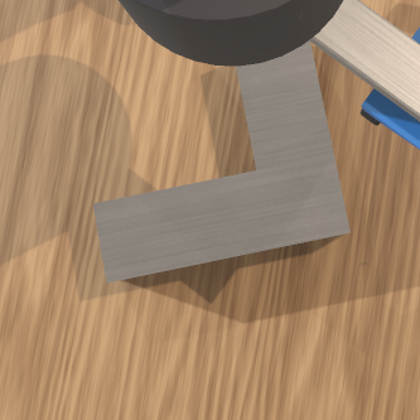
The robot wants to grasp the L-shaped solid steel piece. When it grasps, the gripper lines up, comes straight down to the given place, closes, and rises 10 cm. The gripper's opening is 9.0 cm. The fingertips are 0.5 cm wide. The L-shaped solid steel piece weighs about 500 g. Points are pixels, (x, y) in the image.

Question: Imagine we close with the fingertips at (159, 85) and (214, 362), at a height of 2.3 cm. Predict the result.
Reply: The fingers miss it, and close on air.
